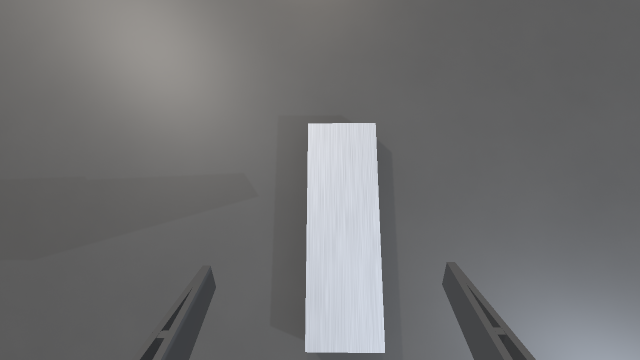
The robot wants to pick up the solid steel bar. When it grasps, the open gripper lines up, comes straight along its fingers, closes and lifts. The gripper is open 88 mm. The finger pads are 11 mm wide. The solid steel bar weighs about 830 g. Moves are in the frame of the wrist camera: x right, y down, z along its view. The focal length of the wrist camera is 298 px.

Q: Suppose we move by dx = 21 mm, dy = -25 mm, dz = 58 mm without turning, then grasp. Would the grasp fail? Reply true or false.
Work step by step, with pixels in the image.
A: Open fingertips: (285, 200) and (438, 197)
Their height above the table: 26 mm
Way in: clear.
Between the pads: nothing. They close 5 mm short of it.
Answer: true

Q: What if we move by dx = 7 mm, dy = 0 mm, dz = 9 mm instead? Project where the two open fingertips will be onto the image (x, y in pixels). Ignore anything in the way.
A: (238, 269) and (453, 266)

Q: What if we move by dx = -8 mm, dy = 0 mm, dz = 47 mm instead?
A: (229, 248) and (392, 245)

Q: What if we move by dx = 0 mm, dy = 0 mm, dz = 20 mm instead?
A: (229, 262) and (425, 259)
